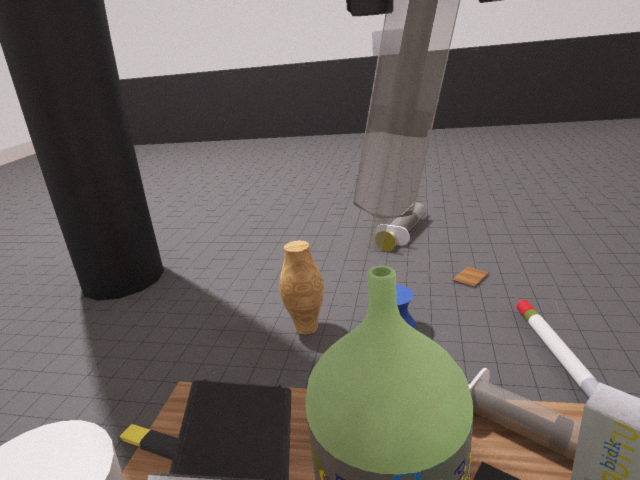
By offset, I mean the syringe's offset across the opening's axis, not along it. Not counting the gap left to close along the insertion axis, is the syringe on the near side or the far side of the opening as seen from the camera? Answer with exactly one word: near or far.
far
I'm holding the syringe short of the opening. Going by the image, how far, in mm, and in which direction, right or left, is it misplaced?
1.6 mm, left
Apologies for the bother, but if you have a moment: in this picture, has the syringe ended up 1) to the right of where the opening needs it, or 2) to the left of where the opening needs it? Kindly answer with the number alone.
2
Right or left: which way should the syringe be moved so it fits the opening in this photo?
right
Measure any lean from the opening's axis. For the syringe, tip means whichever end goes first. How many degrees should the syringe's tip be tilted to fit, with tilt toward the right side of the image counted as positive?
13°
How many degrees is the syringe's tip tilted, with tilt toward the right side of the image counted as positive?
-13°
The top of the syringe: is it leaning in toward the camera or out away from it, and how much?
Out away from the camera, 5 degrees
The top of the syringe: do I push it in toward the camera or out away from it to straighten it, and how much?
In toward the camera, 5 degrees
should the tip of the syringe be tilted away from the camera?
yes
